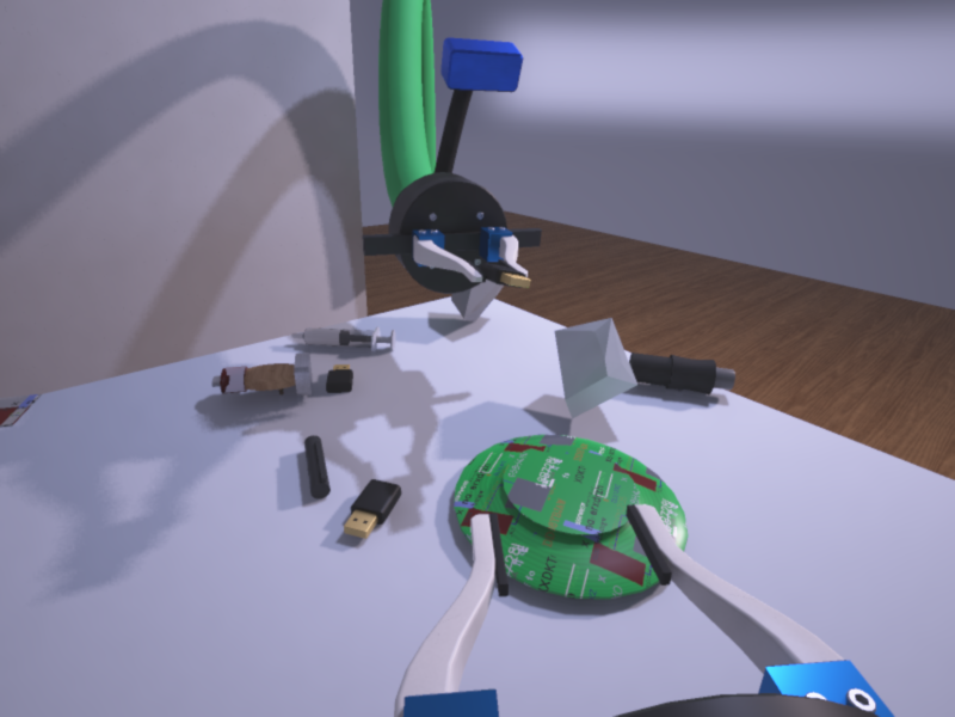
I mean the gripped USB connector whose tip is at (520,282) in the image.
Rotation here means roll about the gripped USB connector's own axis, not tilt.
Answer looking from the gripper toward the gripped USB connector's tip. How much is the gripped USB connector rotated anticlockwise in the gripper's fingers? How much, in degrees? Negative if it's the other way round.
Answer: 12
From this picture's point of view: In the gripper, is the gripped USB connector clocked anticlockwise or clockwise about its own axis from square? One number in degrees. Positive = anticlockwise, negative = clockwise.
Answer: -12
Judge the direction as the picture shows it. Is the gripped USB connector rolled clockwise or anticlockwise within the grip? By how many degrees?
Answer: Clockwise, 12°
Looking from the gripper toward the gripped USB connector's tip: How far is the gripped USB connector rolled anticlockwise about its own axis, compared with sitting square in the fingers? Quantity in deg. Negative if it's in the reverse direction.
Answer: 12
